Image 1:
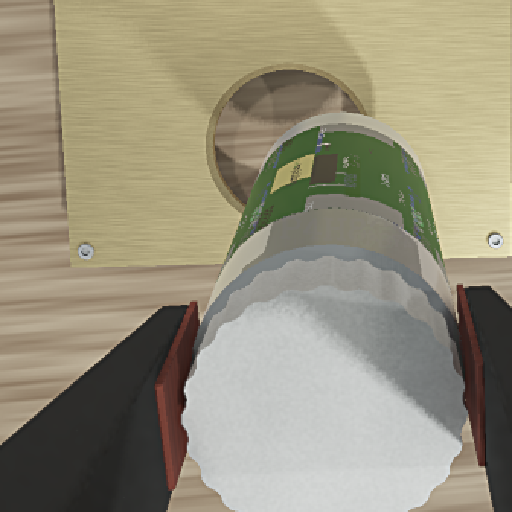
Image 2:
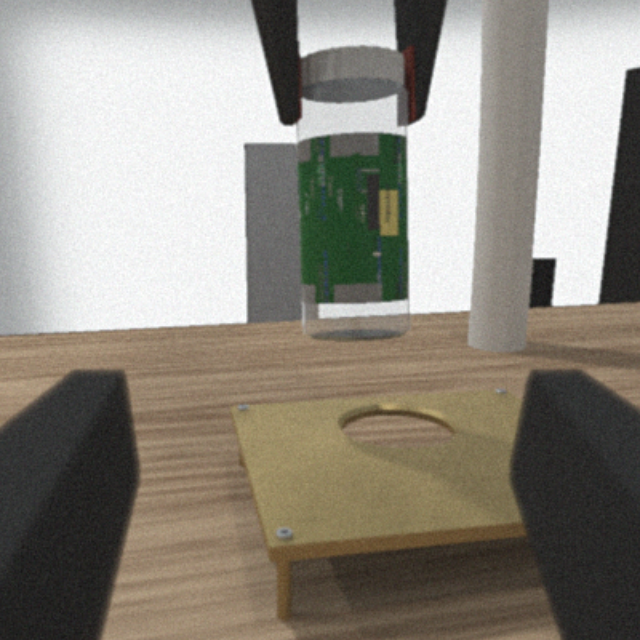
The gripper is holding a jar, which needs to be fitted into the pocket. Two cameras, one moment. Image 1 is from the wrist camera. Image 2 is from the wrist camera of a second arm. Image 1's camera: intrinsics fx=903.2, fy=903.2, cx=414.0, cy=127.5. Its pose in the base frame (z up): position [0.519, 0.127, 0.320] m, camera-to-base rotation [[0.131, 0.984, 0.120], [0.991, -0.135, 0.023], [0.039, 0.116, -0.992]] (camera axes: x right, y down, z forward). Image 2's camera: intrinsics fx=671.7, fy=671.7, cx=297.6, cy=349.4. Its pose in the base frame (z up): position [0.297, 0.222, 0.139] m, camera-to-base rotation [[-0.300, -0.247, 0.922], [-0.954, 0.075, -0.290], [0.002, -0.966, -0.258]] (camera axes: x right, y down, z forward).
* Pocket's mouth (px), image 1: (290, 147)
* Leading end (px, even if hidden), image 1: (342, 192)
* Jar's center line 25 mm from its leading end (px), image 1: (340, 222)
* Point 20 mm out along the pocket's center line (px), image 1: (283, 156)
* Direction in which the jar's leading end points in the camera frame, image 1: [-0.06, -0.24, 0.97]
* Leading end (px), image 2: (356, 334)
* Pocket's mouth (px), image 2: (397, 424)
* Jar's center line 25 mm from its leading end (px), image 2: (354, 278)
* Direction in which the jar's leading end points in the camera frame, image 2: [0.04, 0.99, 0.14]
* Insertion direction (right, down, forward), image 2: [0.00, 0.97, 0.26]
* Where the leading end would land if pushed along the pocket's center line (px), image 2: (354, 421)
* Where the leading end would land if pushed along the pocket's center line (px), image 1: (347, 169)
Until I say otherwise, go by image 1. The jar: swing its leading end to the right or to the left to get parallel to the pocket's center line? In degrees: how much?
1 deg right
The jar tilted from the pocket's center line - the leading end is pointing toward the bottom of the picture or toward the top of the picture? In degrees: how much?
7 deg up
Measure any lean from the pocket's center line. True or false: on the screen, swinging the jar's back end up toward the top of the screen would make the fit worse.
False
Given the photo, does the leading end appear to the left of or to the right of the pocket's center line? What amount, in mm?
18.3 mm right
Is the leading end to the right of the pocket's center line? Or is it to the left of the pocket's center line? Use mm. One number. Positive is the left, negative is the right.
-18.3
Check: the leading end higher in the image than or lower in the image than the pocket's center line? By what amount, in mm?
7.2 mm lower
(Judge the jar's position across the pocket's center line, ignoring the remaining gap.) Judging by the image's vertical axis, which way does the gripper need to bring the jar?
Up
